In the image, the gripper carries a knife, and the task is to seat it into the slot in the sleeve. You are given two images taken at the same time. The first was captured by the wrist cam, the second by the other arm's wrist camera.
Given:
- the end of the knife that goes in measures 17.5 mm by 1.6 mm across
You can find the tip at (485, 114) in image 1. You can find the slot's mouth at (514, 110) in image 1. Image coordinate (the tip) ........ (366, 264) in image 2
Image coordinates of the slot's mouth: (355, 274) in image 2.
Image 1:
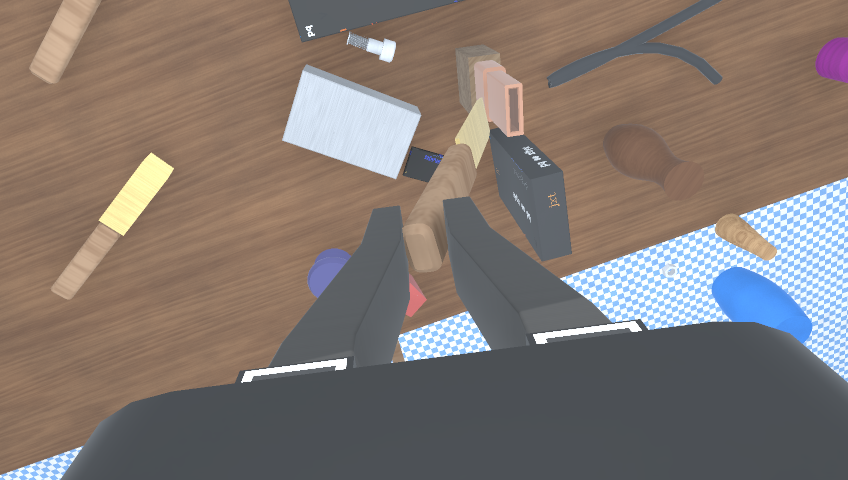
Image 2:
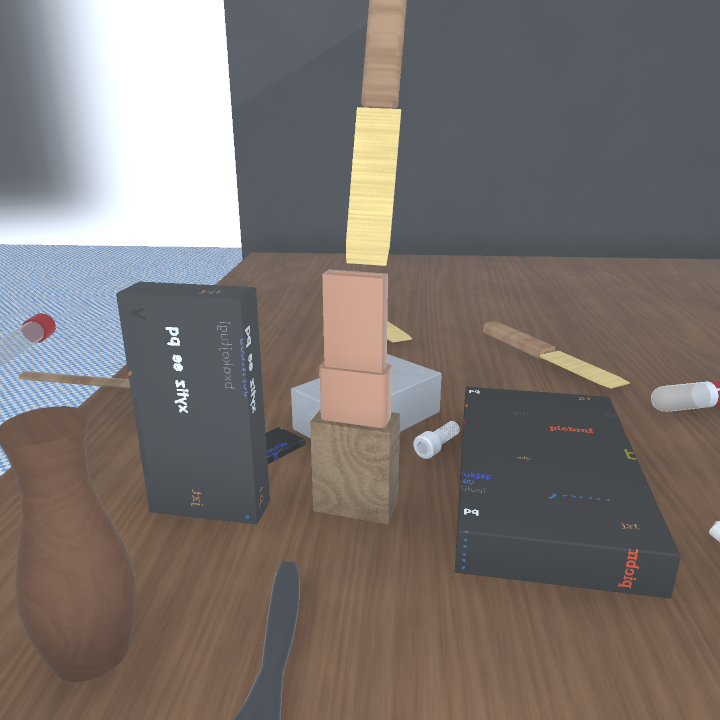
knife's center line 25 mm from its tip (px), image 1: (477, 130)
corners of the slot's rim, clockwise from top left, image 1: (509, 89), (517, 88), (519, 131), (511, 132)
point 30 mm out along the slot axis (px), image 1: (533, 126)
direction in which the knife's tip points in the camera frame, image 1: [0.23, -0.48, 0.85]
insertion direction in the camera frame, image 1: [-0.11, -0.44, 0.89]
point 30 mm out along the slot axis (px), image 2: (354, 192)
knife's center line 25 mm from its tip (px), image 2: (371, 201)
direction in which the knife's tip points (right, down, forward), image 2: [-0.08, 1.00, 0.04]
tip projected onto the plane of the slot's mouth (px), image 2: (366, 266)
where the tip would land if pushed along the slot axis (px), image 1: (485, 114)

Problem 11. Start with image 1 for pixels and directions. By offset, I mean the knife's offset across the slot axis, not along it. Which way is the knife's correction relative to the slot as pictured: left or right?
Right

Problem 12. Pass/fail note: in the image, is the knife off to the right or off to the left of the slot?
Off to the left

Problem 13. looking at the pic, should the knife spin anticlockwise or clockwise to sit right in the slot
clockwise

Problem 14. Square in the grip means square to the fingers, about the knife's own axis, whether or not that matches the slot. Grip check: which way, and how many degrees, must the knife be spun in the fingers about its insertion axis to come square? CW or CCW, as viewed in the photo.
CW 9°

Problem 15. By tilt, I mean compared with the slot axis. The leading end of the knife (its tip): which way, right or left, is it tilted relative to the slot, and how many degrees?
Right, 20°

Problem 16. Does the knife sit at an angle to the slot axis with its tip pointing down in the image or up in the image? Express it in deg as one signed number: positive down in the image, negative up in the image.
-3

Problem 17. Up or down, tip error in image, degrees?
Up 3°

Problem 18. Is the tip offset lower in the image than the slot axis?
yes

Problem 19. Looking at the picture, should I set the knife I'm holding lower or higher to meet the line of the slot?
higher

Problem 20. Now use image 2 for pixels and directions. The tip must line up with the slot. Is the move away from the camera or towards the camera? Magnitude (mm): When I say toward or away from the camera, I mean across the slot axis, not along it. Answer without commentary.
13 mm towards
